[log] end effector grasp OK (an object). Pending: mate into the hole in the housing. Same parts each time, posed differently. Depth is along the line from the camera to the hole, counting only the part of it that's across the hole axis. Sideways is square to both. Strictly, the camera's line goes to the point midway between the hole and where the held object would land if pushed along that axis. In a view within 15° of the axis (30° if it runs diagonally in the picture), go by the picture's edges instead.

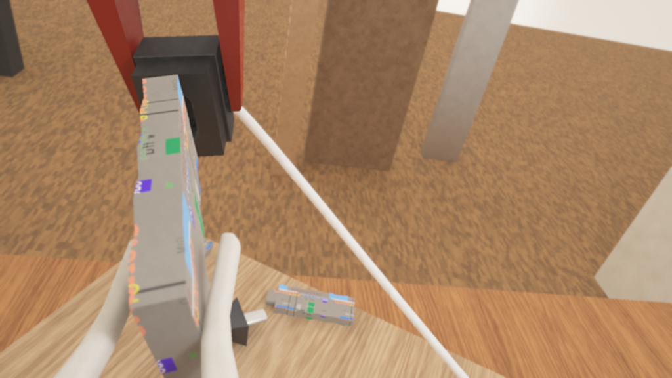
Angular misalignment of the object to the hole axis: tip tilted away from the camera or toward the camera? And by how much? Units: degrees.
5.2° away

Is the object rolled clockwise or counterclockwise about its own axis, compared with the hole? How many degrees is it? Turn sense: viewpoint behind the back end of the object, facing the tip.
0.0°

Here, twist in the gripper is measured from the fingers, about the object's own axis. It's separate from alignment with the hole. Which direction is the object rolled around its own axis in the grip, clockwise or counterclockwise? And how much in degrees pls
0.1° counterclockwise
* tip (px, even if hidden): [172, 106]
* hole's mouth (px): [181, 118]
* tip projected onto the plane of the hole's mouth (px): [175, 94]

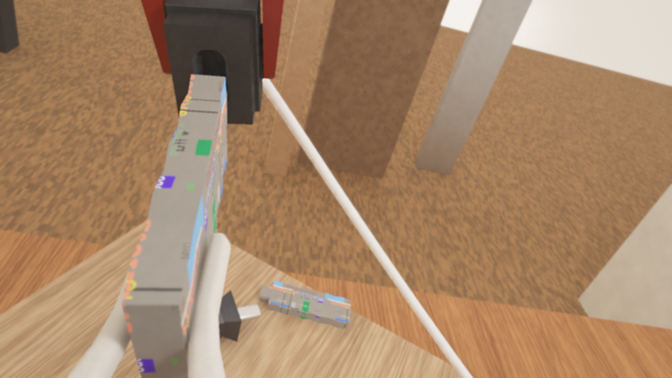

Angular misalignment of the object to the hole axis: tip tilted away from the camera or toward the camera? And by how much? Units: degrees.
1.4° away

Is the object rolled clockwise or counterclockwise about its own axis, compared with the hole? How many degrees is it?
3.1° clockwise

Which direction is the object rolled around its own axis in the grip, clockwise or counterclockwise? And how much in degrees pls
7.3° clockwise
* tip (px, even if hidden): [213, 105]
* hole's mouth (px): [211, 78]
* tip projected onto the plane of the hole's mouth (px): [214, 104]

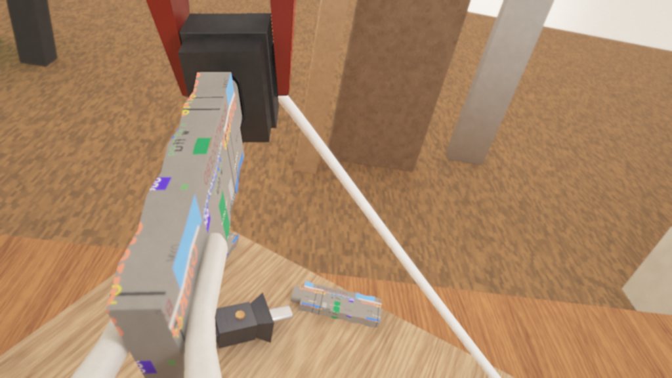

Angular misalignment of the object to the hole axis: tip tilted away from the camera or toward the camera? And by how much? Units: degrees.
0.0°

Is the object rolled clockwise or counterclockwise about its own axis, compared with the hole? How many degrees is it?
0.0°

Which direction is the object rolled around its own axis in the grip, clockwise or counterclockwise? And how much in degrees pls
0.0°
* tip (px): [227, 101]
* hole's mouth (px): [227, 100]
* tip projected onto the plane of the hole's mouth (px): [227, 100]
